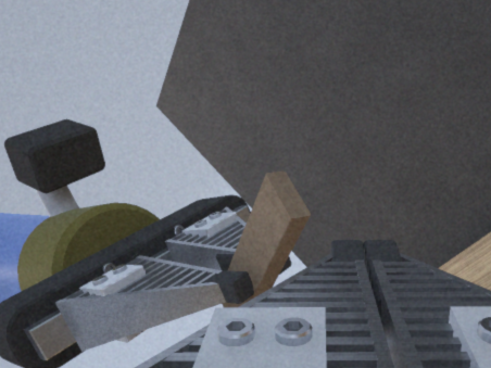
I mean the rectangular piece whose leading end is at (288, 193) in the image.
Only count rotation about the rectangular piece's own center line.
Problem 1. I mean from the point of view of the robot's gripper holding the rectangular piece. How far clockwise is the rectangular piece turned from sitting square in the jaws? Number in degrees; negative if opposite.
-21
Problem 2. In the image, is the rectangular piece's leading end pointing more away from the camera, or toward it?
toward
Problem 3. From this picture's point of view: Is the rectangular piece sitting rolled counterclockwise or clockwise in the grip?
clockwise
